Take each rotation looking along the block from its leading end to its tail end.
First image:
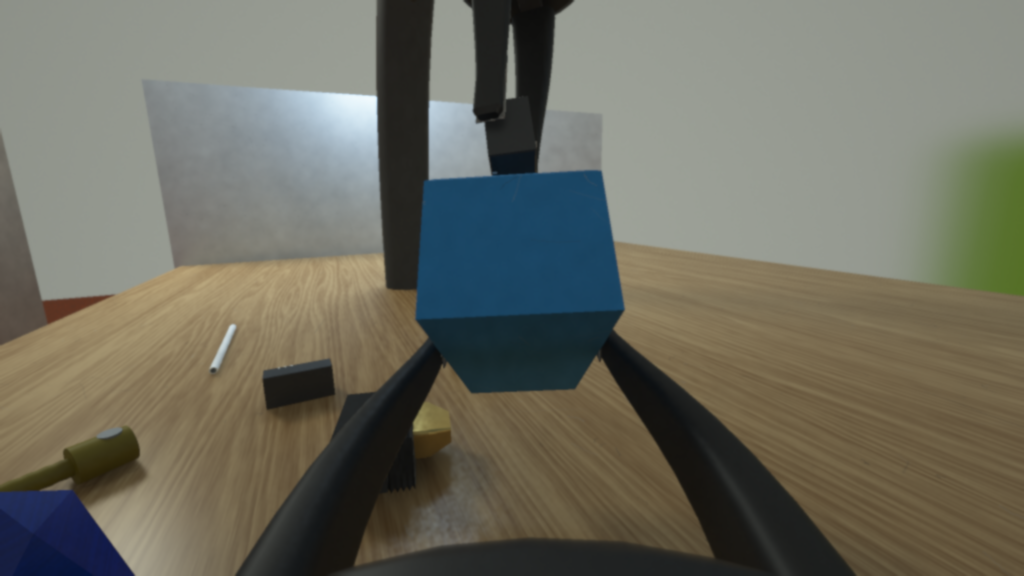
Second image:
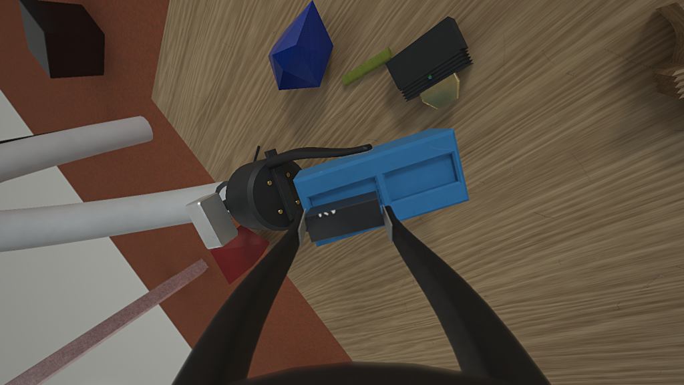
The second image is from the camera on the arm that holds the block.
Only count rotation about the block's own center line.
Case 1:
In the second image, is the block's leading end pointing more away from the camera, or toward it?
Away
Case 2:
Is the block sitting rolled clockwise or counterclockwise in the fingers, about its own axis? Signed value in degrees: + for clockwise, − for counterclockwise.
13
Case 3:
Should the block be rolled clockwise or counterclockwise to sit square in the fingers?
Counterclockwise
